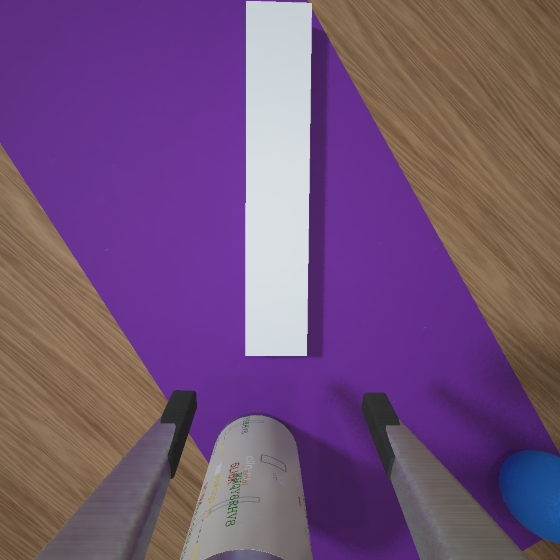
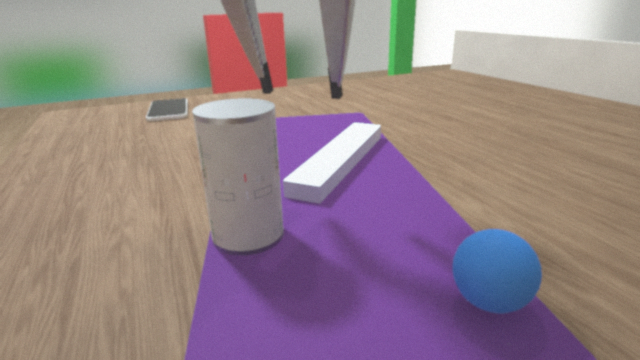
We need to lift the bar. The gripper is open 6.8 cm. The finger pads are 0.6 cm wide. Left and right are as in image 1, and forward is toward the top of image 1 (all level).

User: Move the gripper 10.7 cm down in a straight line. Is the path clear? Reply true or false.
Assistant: true
